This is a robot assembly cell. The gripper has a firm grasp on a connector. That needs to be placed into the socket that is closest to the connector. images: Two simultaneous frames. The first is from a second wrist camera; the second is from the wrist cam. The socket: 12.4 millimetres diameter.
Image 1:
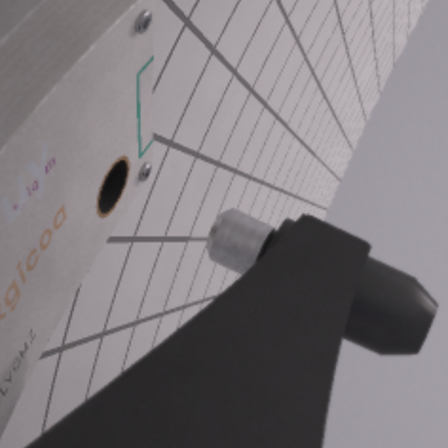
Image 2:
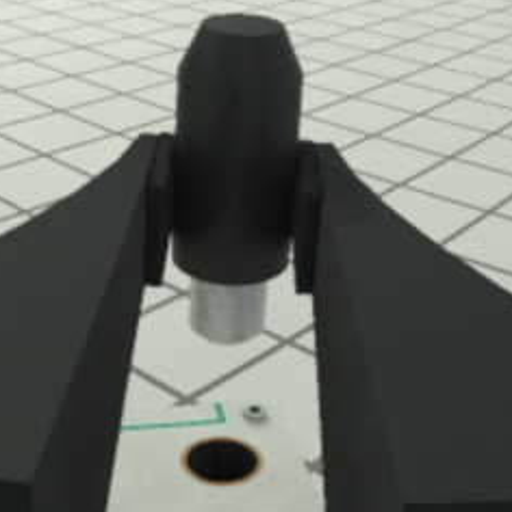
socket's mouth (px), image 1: (113, 186)
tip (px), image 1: (215, 230)
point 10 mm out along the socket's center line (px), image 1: (149, 203)
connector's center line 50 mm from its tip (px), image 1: (421, 326)
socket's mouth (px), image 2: (221, 460)
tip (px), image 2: (226, 331)
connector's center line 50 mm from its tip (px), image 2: (242, 34)
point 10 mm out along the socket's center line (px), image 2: (223, 415)
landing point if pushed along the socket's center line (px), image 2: (222, 457)
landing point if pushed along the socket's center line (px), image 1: (115, 184)

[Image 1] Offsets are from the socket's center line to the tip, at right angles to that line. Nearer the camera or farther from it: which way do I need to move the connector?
Nearer the camera.

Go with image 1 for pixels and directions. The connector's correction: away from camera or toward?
Toward the camera.

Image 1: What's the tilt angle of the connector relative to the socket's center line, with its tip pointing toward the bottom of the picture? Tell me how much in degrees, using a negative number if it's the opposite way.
-2

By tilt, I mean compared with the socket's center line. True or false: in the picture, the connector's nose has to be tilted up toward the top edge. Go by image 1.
False
